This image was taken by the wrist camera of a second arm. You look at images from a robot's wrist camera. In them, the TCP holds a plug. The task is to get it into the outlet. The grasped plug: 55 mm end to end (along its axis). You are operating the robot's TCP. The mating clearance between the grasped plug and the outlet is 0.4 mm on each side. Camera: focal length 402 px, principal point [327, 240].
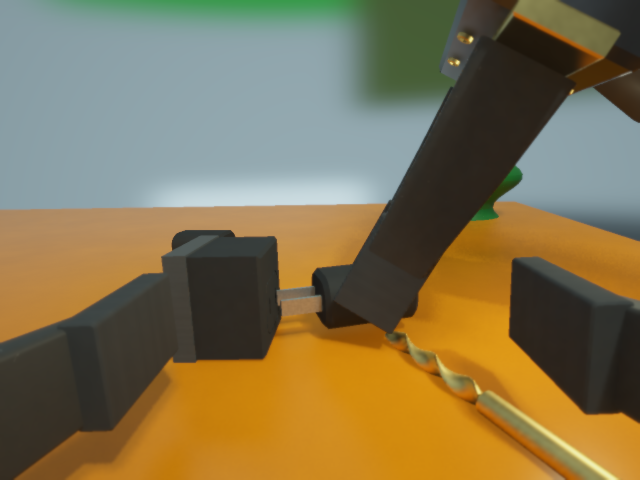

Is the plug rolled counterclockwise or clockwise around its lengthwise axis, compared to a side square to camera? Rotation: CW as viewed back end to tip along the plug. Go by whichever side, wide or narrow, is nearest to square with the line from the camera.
Counterclockwise
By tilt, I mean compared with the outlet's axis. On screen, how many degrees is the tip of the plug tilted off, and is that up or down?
6°, down
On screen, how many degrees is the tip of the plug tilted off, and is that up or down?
6°, down
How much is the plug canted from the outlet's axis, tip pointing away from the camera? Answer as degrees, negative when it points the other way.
-16
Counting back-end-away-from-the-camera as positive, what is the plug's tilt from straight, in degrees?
16 degrees
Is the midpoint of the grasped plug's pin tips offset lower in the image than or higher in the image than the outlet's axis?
Lower
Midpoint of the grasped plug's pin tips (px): [278, 302]
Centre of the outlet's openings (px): [272, 300]
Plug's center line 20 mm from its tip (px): [326, 296]
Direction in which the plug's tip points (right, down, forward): [-0.97, 0.09, -0.24]
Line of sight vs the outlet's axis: 79 deg
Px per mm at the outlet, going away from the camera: 0.5
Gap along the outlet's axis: 2.1 mm
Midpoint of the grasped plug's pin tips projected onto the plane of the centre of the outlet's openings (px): [273, 303]
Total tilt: 17 deg
